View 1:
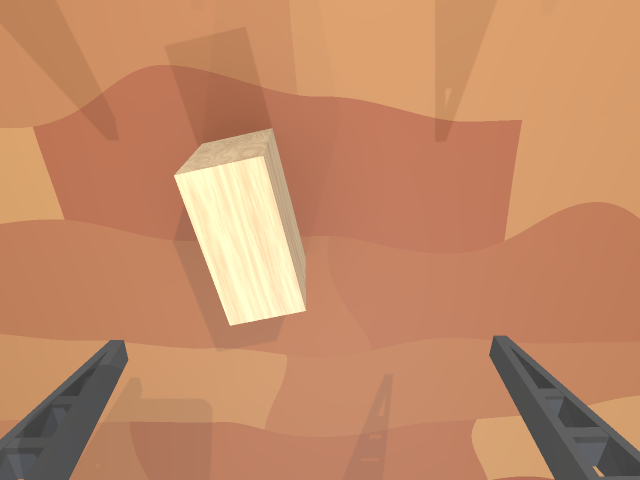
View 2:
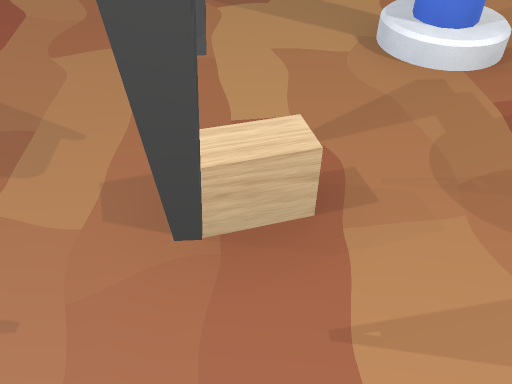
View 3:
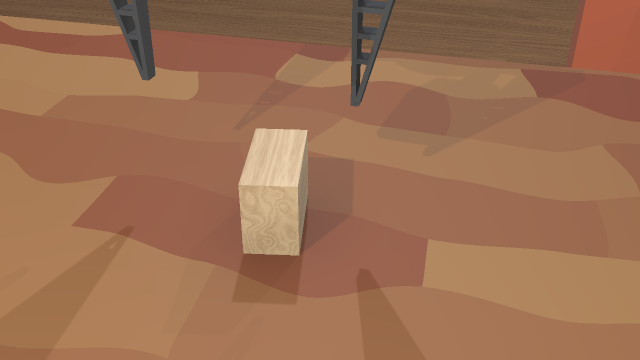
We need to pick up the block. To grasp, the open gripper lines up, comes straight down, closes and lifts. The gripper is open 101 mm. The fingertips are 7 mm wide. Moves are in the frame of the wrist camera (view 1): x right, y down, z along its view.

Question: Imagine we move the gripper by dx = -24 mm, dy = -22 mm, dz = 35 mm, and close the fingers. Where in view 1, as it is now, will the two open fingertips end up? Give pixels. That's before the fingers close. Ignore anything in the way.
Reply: [102, 262] and [387, 260]

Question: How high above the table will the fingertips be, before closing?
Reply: 17 mm

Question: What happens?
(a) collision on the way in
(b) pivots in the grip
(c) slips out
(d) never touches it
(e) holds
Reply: e

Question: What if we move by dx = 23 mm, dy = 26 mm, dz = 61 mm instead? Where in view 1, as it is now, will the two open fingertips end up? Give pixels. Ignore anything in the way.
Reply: [248, 376] and [490, 373]

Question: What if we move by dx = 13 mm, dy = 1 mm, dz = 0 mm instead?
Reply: [175, 354] and [538, 349]
